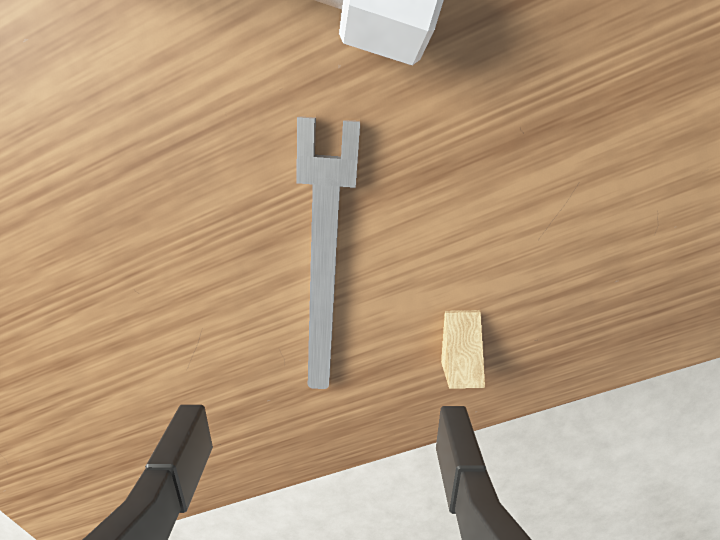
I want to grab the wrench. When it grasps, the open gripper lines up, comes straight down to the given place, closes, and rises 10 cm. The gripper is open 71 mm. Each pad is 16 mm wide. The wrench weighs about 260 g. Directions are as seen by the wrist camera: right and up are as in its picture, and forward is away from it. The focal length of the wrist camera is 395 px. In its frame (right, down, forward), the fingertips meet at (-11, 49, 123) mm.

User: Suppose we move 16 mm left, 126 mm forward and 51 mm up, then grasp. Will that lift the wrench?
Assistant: No
